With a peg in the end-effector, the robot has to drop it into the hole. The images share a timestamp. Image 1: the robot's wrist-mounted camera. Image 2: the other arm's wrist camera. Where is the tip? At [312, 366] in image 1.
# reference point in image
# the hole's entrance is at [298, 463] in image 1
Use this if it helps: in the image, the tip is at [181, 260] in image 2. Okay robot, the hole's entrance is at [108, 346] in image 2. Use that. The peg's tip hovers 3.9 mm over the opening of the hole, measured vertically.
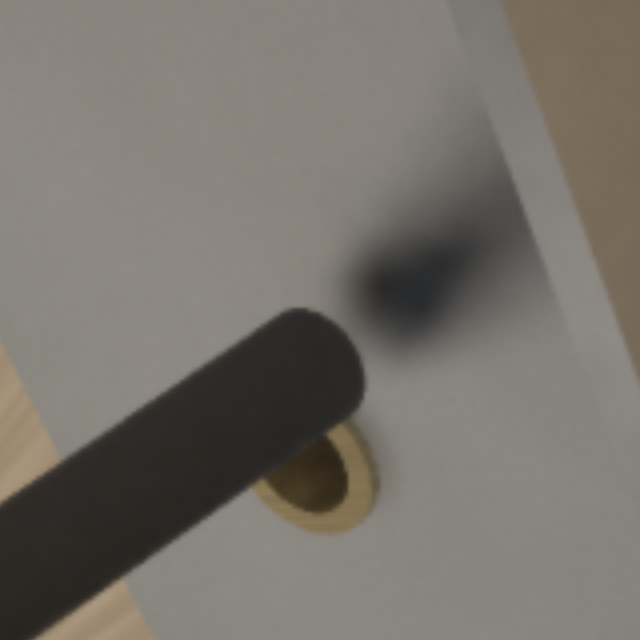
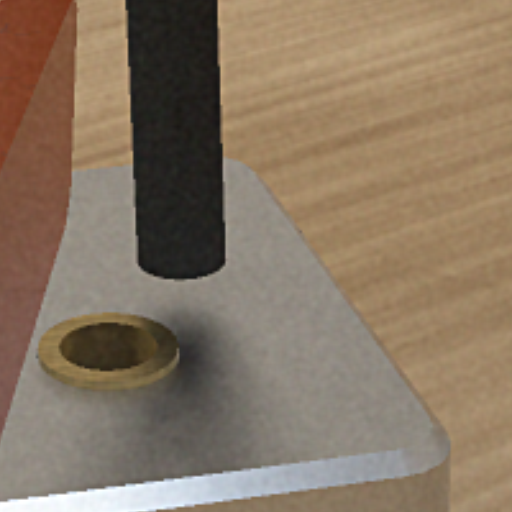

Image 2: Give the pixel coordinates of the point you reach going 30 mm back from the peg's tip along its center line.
[172, 13]
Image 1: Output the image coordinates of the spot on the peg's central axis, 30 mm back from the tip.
[30, 561]
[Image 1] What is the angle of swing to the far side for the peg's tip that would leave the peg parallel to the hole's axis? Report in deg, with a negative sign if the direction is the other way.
0
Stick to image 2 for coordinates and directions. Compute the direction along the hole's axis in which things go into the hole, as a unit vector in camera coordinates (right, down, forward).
[0.04, 0.96, 0.29]
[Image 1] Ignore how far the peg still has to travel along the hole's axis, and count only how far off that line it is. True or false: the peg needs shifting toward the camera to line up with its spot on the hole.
False
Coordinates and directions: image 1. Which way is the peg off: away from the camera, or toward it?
toward
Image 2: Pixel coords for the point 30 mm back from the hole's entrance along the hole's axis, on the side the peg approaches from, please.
[101, 92]
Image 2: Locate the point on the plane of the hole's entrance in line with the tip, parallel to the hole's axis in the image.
[182, 290]
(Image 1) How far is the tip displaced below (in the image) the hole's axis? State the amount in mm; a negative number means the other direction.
-5.9
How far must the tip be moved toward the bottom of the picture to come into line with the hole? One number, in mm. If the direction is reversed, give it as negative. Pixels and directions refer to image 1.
5.9
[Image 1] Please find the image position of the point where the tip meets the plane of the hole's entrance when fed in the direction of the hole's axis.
[346, 341]
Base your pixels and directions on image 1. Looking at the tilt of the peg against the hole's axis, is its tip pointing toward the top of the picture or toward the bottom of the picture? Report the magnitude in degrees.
Down, 2°
